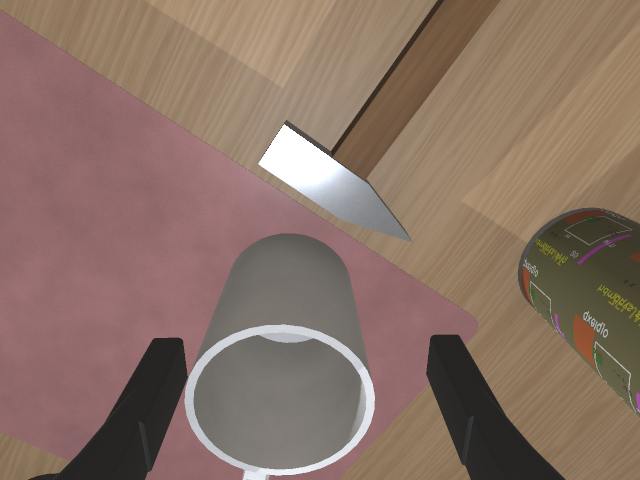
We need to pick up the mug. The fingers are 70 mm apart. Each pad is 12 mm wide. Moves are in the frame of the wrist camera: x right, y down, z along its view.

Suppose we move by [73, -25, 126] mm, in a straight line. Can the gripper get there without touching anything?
No

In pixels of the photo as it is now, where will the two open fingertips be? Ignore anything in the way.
[379, 255] and [498, 254]

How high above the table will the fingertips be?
9 mm
